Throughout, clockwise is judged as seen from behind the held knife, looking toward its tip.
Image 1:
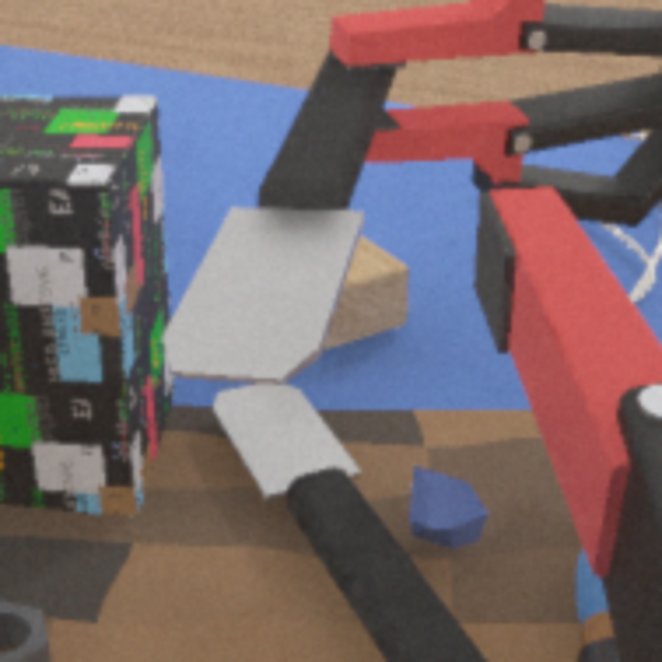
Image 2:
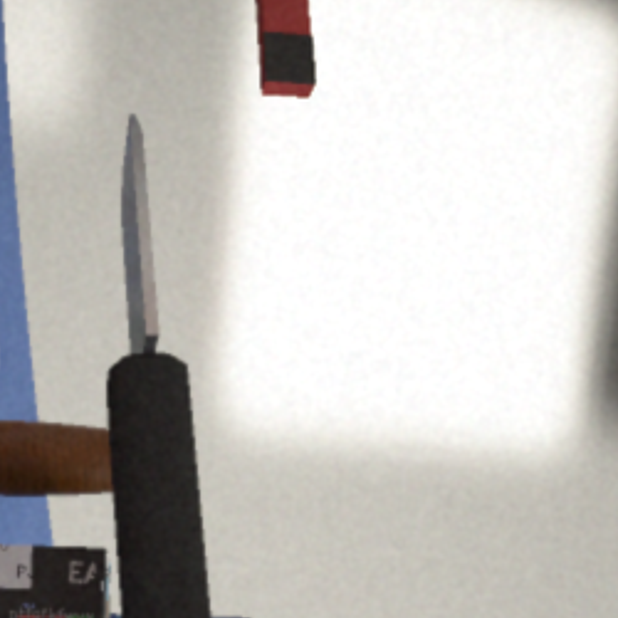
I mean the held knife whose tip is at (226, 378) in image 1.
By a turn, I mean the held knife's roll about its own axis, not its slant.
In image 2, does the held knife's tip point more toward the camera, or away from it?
away
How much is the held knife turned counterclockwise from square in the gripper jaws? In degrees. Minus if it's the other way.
-8
